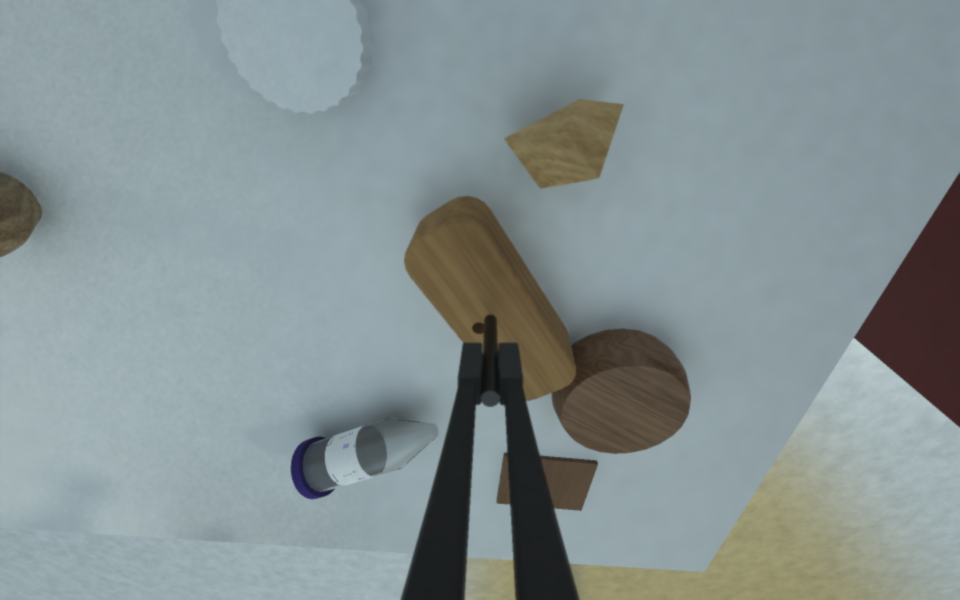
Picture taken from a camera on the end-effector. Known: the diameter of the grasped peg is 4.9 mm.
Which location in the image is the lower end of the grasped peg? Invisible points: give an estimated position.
(490, 320)
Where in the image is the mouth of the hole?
(479, 328)
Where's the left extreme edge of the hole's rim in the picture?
(471, 327)
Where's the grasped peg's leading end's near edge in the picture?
(490, 314)
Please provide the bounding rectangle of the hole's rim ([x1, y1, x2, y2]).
[471, 322, 486, 334]
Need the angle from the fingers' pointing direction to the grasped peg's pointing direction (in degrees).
0.0
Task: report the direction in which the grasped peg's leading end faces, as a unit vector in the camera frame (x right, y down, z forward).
[0.02, -0.33, 0.94]
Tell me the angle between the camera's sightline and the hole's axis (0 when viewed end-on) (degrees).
36.2
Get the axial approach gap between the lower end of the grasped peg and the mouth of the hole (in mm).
4.3
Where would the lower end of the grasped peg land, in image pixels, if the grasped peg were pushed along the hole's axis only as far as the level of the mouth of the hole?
(490, 313)
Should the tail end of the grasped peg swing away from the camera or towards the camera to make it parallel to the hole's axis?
away
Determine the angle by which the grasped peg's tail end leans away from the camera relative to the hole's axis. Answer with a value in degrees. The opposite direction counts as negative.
-12.8
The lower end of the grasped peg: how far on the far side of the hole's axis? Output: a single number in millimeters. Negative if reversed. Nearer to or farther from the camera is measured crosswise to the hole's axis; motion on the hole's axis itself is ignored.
-7.2
